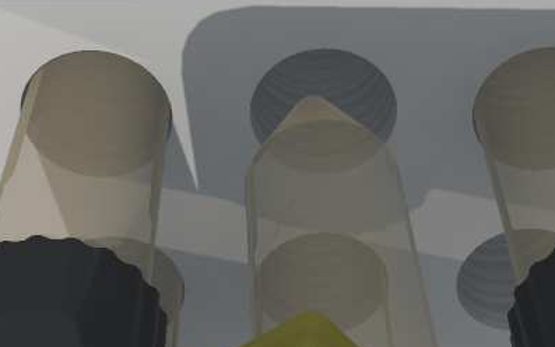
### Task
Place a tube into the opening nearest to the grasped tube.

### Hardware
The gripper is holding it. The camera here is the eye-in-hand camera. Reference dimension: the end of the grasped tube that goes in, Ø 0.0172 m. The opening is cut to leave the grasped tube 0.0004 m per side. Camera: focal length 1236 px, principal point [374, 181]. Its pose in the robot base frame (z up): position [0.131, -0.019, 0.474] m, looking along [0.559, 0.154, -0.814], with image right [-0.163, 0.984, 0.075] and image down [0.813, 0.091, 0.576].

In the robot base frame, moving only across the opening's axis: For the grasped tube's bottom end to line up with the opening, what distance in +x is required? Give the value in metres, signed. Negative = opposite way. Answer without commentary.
0.0010
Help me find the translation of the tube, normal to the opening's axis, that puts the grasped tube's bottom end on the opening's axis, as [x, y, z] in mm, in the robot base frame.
[1.0, 1.6, 0.0]
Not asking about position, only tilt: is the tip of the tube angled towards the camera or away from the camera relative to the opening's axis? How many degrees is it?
0 degrees
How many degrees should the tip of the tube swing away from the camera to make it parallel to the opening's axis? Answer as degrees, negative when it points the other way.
0
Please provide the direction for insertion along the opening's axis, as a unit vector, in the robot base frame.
[0.00, 0.00, -1.00]
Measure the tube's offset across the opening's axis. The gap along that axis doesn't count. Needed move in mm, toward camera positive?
-1.3 mm
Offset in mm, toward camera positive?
1.3 mm
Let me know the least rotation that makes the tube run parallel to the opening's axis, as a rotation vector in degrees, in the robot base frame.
[2, 0, 0]
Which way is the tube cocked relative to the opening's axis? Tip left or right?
Left
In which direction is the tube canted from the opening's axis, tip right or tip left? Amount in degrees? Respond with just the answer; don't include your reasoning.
Left, 2 degrees
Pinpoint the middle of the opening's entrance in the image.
[323, 113]
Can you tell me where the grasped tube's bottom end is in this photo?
[312, 110]
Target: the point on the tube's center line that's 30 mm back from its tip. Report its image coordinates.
[334, 268]
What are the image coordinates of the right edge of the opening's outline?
[397, 108]
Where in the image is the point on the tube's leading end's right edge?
[330, 109]
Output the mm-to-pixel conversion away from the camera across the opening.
6.9
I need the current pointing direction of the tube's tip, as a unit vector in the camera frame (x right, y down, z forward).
[-0.11, -0.58, 0.81]
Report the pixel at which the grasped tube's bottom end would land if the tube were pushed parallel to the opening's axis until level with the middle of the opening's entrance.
[312, 105]
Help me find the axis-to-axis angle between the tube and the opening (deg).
2 degrees
